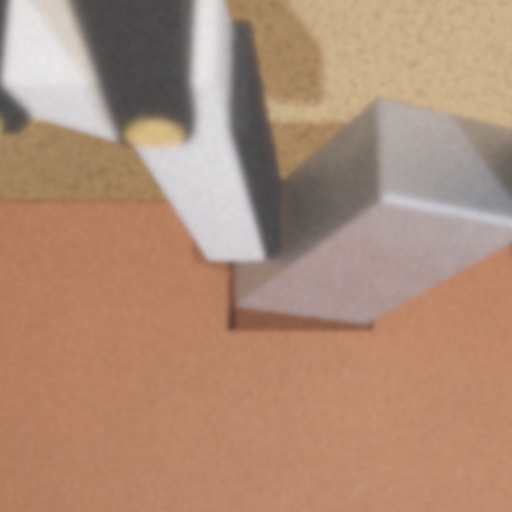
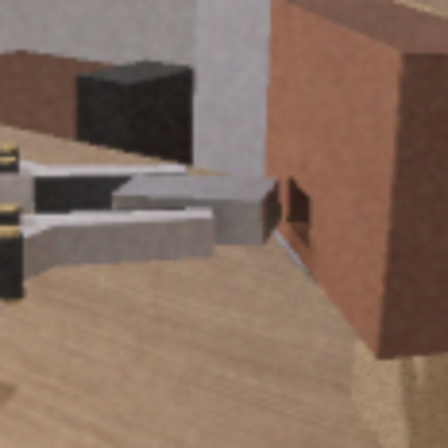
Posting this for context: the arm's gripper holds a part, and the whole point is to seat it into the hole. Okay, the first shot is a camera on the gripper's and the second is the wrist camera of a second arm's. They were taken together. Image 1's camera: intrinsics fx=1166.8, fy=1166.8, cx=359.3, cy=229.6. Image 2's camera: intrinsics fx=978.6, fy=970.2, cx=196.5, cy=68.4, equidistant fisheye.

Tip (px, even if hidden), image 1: (300, 274)
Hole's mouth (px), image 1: (300, 284)
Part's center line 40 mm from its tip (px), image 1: (457, 164)
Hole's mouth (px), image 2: (298, 211)
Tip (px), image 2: (272, 211)
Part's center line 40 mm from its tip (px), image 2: (127, 204)
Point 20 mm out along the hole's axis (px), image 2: (222, 214)
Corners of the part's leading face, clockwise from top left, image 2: (280, 180), (281, 219), (265, 243), (263, 202)
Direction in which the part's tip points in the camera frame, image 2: [0.95, 0.00, -0.31]
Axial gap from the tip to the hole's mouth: 7 mm
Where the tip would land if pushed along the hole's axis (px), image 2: (298, 210)
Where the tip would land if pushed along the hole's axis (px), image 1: (302, 286)
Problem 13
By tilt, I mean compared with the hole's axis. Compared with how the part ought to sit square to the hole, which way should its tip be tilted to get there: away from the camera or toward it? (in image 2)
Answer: Away from the camera
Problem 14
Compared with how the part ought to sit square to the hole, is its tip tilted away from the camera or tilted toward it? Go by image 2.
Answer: Toward it
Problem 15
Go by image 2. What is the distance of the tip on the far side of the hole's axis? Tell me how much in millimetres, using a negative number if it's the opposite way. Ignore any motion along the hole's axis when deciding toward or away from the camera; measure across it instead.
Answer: 0
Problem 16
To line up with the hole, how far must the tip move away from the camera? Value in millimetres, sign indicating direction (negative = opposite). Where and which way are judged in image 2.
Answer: 0
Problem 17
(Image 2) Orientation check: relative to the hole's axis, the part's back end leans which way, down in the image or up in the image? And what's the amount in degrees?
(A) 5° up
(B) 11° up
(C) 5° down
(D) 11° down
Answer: A
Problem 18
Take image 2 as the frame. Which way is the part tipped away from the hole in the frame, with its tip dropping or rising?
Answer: dropping
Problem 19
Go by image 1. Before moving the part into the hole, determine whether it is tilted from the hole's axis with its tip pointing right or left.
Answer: Left
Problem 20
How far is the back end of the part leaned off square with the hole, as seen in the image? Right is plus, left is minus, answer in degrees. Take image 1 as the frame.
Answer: 28°
